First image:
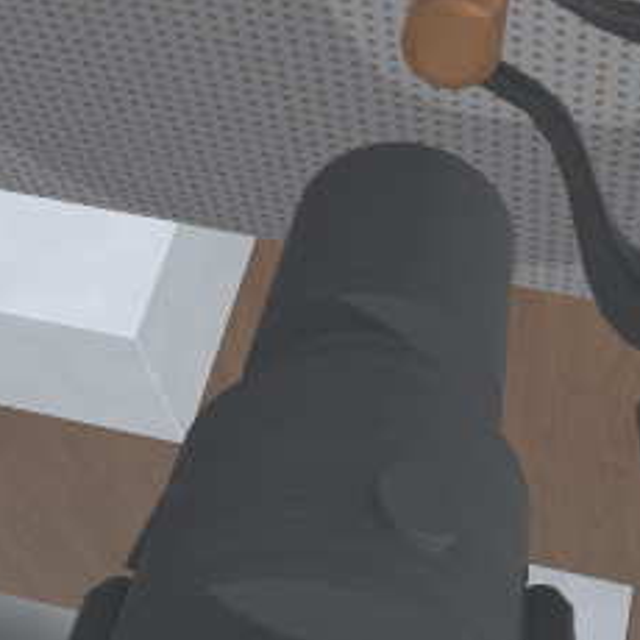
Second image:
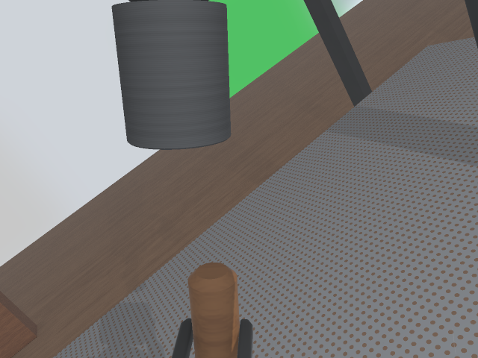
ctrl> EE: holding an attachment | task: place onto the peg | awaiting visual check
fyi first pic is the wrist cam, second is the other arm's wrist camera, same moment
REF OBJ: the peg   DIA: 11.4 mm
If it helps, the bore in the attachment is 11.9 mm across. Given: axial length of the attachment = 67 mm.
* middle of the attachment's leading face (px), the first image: (403, 237)
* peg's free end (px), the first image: (449, 52)
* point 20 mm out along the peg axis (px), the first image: (431, 140)
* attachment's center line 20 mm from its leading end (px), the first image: (378, 368)
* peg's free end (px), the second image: (211, 270)
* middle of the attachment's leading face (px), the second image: (179, 137)
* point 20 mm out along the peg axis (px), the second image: (205, 188)
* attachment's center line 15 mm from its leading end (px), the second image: (174, 61)
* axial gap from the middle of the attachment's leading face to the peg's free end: 31.4 mm
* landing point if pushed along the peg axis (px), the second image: (192, 273)
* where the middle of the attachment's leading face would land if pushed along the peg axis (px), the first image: (436, 85)
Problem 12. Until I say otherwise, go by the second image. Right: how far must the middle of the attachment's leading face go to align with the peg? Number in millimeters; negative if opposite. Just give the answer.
+4.5
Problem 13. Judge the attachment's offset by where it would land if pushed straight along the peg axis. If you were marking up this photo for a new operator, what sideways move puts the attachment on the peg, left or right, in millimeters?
Right, 4.5 mm
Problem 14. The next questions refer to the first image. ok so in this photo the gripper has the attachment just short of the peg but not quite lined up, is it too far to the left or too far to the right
too far to the left
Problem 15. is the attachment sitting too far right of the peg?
no
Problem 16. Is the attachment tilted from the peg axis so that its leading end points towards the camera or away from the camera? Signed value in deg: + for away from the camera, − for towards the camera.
+1.0
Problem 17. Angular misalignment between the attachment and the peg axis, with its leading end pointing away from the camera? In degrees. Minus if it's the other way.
+1.0
